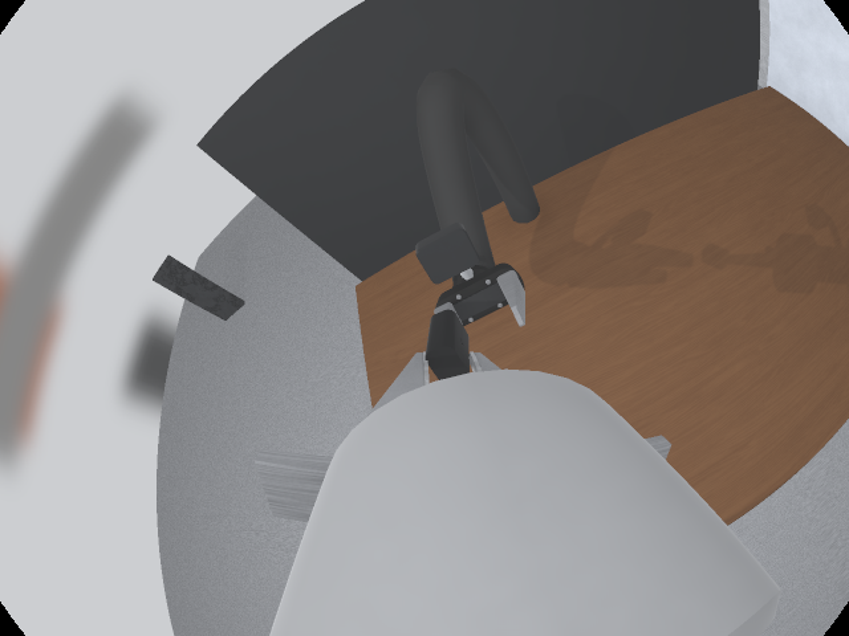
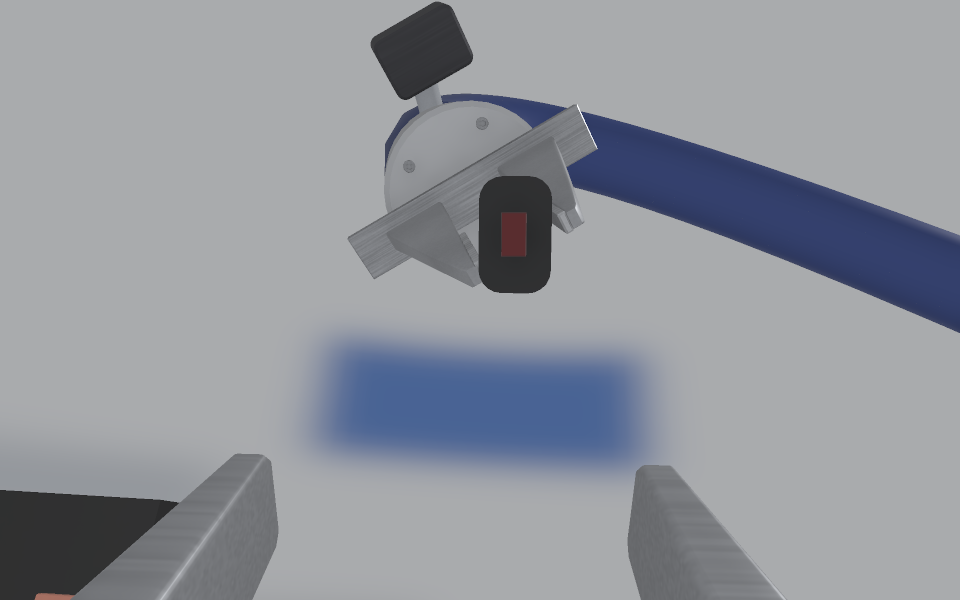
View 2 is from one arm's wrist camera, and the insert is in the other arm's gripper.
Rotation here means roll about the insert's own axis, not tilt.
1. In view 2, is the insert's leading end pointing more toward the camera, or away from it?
Toward
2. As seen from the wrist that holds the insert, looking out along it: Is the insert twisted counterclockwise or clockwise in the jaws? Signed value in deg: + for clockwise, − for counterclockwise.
-31
